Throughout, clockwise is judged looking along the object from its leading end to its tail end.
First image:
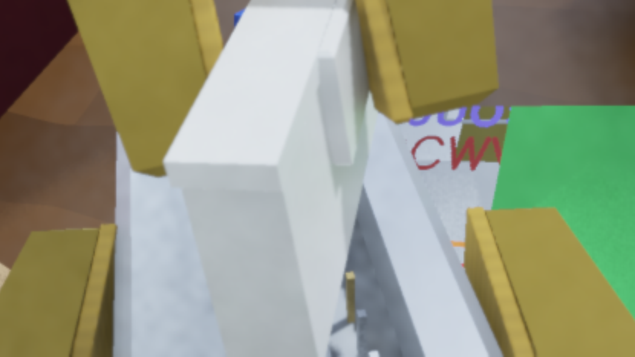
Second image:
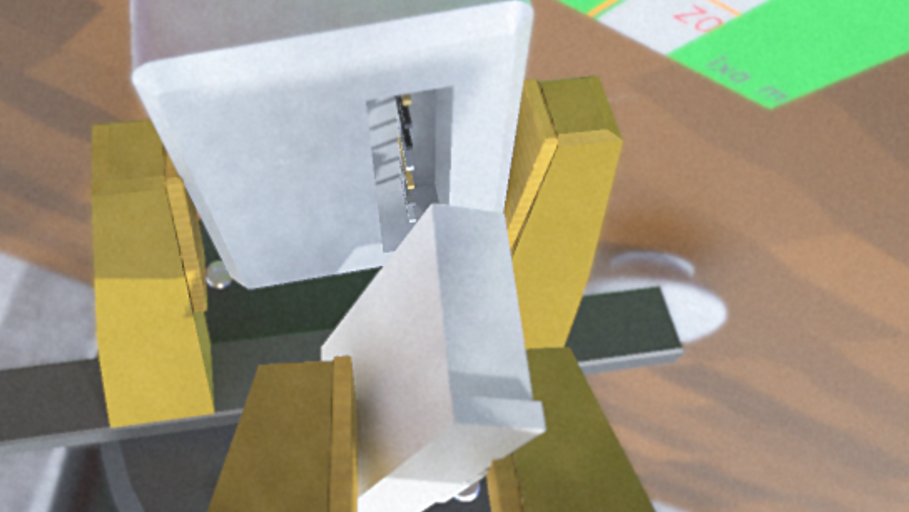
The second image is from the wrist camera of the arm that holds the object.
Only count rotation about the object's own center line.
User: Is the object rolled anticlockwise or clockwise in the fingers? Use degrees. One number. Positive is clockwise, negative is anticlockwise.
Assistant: -22

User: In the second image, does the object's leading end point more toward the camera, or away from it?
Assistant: Away
